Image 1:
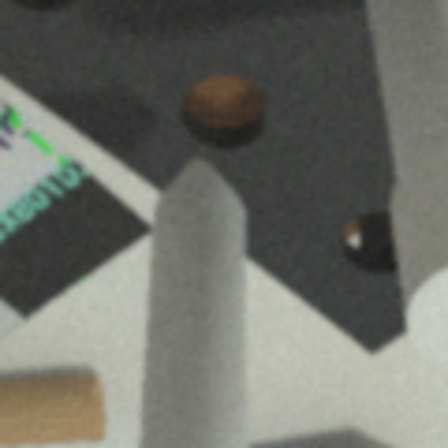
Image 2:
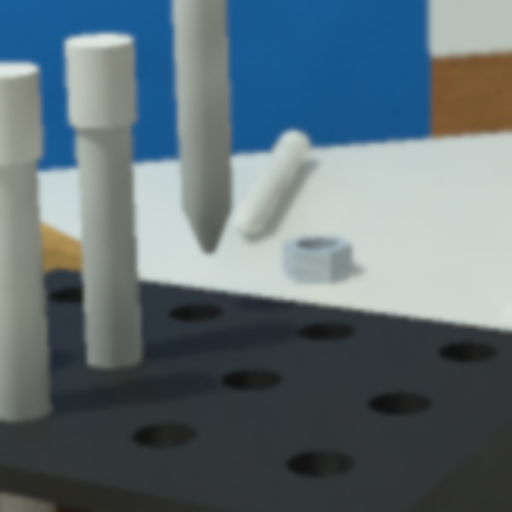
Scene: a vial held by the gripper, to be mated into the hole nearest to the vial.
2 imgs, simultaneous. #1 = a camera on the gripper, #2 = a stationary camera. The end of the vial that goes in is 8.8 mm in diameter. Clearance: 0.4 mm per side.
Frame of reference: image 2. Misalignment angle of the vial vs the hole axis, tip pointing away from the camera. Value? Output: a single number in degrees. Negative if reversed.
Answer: 0
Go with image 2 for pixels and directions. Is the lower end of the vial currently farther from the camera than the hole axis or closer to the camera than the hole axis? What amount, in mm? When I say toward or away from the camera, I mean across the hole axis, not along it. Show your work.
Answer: Image 2: tip at x=209, y=252, hole at x=196, y=312
Image 1: tip at x=199, y=167, hole at x=225, y=113
Let g be the gap along the axis, d the offset away from image 2's camera, and s the offset to the right in image 2
s ≈ 2.7 mm
In image 2 it looks 10.2 mm out along the axis: 0.95 g + 0.31 d = 10.2
In image 1 it looks 5.6 mm out along the axis: 0.55 g + 0.81 d - 0.19 s = 5.6
Solving: g = 10.6 mm, d = 0.3 mm
Final answer: Farther, 0.3 mm
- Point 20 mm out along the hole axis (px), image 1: x=226, y=228
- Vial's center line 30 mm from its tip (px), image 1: x=195, y=376
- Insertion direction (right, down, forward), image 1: [0.04, -0.80, 0.60]
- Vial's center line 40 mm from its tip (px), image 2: x=200, y=23
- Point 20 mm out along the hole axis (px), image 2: x=191, y=200
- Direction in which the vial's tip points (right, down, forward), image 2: [0.03, 0.98, 0.19]
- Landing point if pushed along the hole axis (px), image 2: x=211, y=311
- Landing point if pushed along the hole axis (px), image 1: x=200, y=110
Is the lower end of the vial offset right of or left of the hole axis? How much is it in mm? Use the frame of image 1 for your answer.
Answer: Left, 2.7 mm
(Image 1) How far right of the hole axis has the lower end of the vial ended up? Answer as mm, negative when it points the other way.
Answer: -2.7
